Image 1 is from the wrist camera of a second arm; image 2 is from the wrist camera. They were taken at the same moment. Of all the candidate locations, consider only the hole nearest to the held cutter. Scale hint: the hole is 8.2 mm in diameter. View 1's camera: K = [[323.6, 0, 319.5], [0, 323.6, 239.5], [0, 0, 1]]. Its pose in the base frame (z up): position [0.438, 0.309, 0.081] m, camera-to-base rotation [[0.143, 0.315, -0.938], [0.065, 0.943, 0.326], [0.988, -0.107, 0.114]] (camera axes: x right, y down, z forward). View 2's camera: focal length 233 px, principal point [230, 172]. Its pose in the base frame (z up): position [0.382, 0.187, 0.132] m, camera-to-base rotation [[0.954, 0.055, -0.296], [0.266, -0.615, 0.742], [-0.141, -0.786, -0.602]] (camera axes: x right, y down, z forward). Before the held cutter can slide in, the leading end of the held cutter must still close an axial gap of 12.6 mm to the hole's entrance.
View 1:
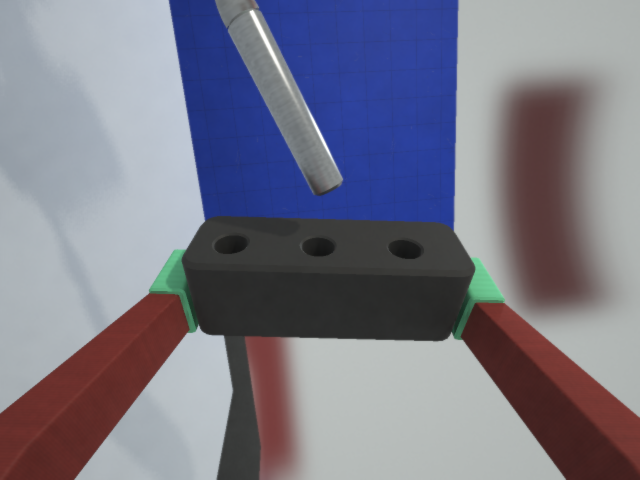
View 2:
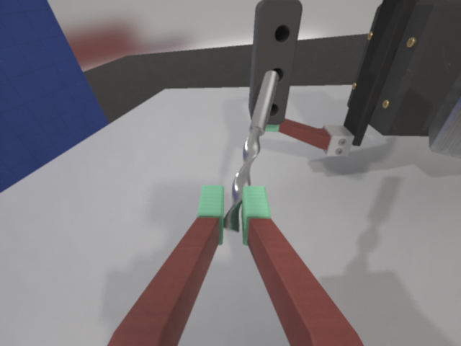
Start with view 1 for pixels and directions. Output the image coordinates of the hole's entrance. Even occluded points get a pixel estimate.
[318, 245]

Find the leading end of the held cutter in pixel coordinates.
[329, 189]

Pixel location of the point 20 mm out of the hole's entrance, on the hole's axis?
[320, 168]

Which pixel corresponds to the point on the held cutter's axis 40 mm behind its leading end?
[242, 17]

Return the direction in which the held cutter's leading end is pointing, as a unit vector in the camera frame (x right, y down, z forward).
[0.46, 0.85, 0.27]

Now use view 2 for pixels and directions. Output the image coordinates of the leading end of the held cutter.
[271, 75]

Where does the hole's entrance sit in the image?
[276, 75]

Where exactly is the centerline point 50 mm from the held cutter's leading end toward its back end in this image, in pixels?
[251, 150]

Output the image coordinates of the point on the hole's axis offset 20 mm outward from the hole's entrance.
[283, 83]

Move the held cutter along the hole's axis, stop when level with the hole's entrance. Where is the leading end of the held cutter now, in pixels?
[268, 71]

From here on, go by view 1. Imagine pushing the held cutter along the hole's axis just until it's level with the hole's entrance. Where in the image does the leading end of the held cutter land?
[327, 233]

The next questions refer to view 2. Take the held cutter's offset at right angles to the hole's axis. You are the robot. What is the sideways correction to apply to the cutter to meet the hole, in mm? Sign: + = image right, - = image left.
+5.2 mm

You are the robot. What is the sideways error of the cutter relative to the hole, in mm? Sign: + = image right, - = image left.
-5.2 mm

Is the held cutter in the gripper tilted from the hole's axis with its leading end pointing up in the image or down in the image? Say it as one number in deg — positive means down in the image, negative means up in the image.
-29

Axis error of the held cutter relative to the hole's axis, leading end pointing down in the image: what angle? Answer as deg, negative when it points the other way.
-29

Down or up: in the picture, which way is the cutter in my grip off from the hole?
up

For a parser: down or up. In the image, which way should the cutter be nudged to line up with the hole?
down

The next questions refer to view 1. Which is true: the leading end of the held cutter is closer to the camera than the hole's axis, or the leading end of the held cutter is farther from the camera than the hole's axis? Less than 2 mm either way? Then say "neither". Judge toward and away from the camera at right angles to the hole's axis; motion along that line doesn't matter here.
farther
